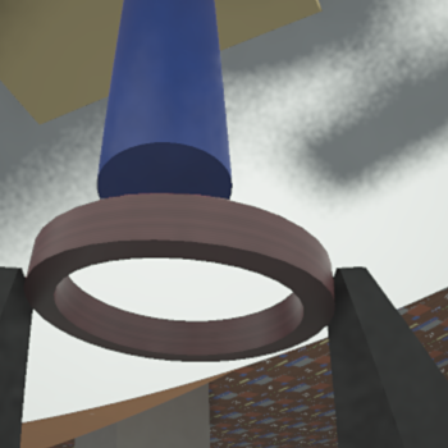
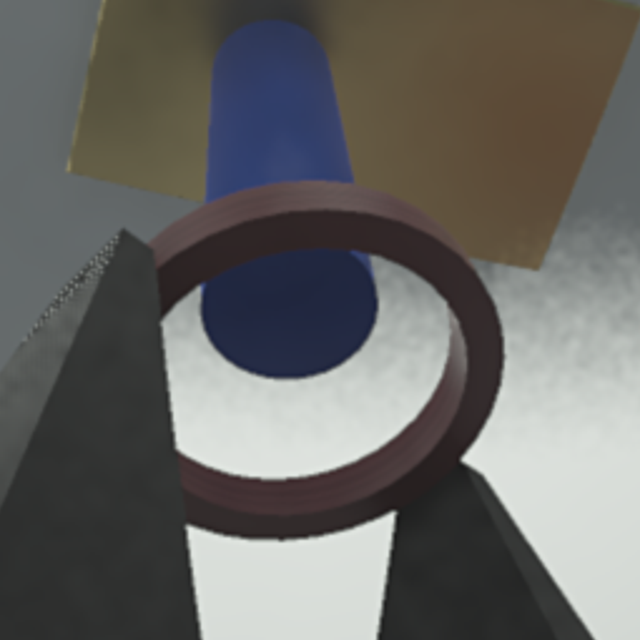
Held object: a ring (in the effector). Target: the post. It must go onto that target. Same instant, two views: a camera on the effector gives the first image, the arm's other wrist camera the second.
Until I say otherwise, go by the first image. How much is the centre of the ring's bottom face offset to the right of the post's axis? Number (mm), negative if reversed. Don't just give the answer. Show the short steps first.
Leading end at [180, 276], post at [164, 190]
Gap along the axis ≈ 11.3 mm
Pushed straight on, it lands at [180, 200]
Its miss has a component of 16.3 px to the right
Scale that way ≈ 7.96 px/mm
Offset = 16.3 / 7.96 = 2.0 mm
So: 2.0
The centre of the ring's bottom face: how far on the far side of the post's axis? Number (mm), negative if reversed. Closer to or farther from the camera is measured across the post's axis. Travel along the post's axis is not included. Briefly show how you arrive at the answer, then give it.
The first image: leading end at [180, 276], post at [164, 190]
The second image: leading end at [293, 358], post at [289, 310]
Let g be the gap along the axis, d the offset away from the first image's camera, and s the offset to the right in the first image
s ≈ 2.0 mm
In the first image it looks 9.9 mm out along the axis: 0.76 g + 0.64 d - 0.01 s = 9.9
In the second image it looks 4.1 mm out along the axis: 0.57 g - 0.57 d - 0.59 s = 4.1
Solving: g = 11.3 mm, d = 2.1 mm
So: 2.1
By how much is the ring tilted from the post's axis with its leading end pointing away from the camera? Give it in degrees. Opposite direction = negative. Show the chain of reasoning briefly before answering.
If it were straight, the ring would be seen about 59° from end-on
It's seen about 64° from end-on
Its rear end leans 64 - 59 = 5° further from the camera, so its leading end points nearer to the camera
So: -5
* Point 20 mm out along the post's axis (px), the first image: [161, 337]
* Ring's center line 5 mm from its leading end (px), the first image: [177, 316]
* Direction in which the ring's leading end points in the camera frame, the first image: [0.07, -0.73, 0.68]
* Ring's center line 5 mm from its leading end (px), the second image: [303, 394]
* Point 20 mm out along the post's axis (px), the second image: [300, 451]
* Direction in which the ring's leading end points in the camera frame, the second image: [-0.15, -0.36, 0.92]
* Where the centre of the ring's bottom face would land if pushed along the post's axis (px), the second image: [287, 285]
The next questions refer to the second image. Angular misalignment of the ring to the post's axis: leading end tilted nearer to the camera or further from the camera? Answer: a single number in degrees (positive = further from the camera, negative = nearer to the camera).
1
